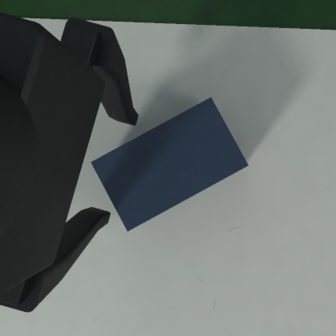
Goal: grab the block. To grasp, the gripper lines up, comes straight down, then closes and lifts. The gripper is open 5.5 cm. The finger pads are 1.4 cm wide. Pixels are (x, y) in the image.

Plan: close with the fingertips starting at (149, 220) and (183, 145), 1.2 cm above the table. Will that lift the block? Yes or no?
No
